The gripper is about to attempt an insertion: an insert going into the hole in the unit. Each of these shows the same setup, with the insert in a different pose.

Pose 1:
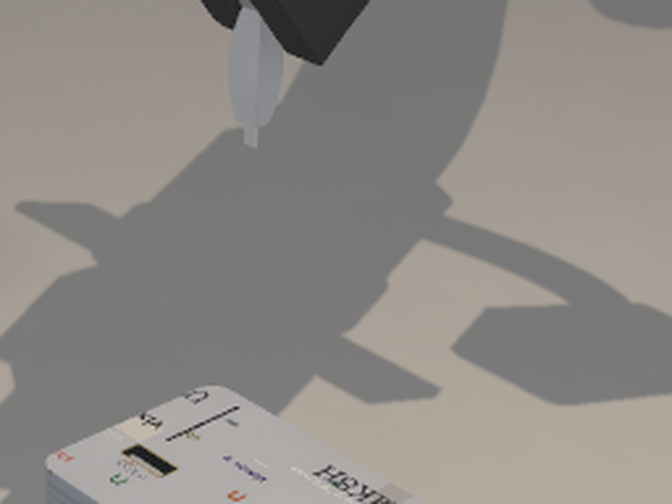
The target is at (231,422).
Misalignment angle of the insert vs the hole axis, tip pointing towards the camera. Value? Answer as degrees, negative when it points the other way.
0
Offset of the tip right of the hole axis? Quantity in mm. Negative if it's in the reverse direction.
0.0
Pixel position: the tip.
(250,144)
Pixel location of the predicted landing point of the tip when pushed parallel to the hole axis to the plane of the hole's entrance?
(231,422)

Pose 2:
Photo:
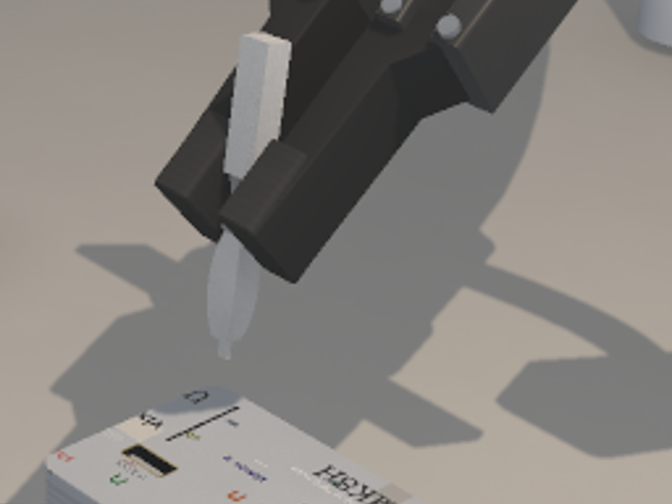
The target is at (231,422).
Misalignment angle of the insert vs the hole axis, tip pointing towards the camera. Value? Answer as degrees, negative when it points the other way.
8
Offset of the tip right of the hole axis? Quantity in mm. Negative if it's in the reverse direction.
-2.6
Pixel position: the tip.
(223,357)
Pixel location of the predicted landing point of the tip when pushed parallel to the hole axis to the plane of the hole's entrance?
(219,422)

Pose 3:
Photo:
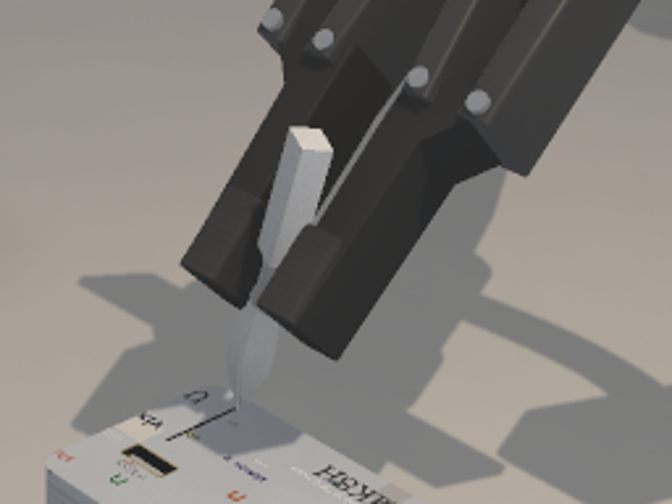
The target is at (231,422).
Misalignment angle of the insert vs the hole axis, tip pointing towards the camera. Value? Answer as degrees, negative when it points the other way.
-8
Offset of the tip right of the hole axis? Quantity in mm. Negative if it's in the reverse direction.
0.7
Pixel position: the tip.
(235,404)
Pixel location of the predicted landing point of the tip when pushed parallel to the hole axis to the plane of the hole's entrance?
(234,420)

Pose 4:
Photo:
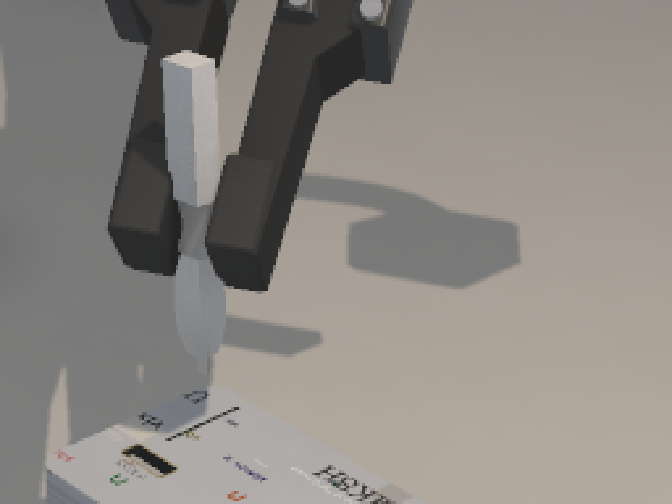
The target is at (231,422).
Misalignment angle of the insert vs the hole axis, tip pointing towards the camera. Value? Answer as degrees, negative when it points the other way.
0
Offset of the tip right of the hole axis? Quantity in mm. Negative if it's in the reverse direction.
-6.7
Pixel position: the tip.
(203,371)
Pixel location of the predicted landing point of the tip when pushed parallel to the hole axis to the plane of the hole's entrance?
(199,436)
